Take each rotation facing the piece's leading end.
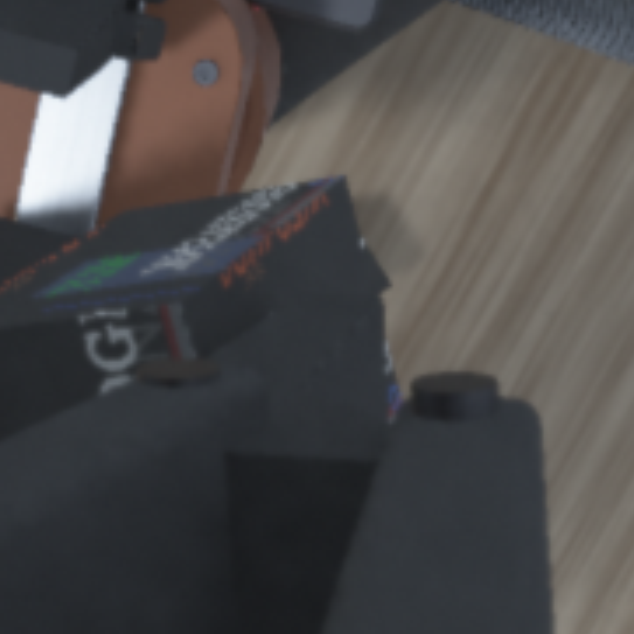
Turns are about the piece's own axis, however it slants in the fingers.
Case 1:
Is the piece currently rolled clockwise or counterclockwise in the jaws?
Clockwise

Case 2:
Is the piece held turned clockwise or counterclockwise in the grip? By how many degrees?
Clockwise, 10.8°
